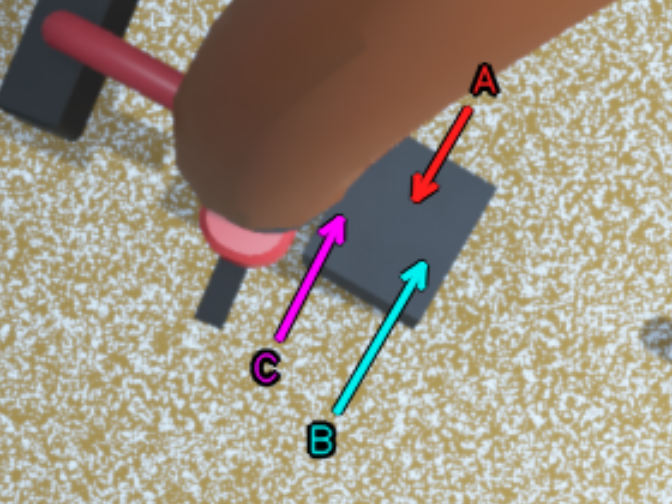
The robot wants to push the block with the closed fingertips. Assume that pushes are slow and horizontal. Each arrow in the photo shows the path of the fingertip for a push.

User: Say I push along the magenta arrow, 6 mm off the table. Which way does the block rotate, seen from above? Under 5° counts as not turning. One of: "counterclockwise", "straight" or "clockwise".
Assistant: clockwise
